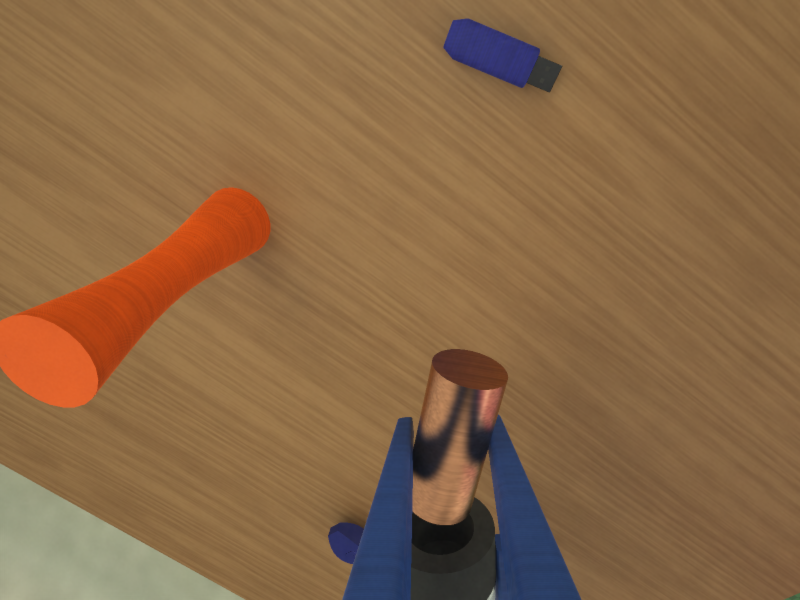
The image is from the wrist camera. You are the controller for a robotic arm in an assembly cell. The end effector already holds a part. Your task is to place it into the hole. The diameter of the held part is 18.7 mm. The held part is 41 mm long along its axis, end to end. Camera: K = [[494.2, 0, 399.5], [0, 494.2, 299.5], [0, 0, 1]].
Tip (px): (437, 497)
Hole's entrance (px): (439, 526)
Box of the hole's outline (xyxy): [406, 501, 474, 554]
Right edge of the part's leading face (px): (471, 502)
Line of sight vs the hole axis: 44 degrees
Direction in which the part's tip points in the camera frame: [-0.16, 0.91, 0.38]
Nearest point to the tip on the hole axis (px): (437, 497)
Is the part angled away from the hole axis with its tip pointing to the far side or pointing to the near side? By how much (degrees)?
Far side, 1 degree
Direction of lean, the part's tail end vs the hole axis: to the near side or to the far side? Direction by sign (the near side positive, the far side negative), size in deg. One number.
+1
